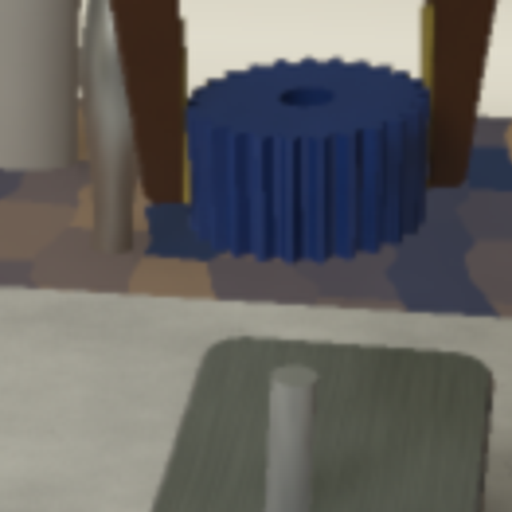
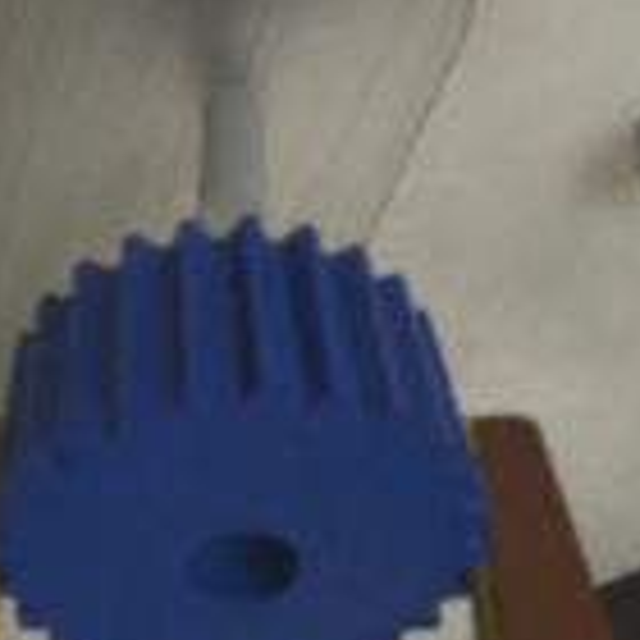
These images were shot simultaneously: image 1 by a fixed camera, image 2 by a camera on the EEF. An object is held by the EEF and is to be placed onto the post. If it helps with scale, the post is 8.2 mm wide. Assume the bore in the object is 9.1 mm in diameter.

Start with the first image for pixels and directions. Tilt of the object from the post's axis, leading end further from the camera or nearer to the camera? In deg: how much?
0°
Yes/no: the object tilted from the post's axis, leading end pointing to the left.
no
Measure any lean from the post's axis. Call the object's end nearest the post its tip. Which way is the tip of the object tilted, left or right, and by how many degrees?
Right, 3 degrees
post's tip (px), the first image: (294, 375)
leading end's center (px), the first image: (307, 217)
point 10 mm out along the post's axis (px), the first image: (297, 322)
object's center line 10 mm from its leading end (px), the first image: (307, 157)
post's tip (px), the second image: (232, 225)
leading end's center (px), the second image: (227, 396)
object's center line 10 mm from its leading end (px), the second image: (234, 477)
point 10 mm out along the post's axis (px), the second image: (232, 278)
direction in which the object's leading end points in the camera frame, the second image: [-0.12, -0.60, 0.79]
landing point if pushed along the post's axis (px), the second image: (227, 221)
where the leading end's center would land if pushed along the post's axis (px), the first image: (297, 377)
